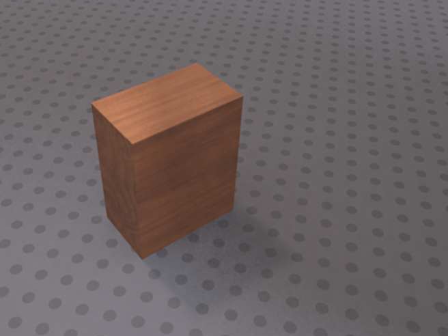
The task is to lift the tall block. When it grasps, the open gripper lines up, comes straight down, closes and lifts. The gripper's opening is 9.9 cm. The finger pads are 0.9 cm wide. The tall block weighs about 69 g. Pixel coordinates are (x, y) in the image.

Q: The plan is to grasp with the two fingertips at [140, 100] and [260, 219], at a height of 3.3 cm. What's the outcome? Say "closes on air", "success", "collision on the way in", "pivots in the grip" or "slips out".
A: success
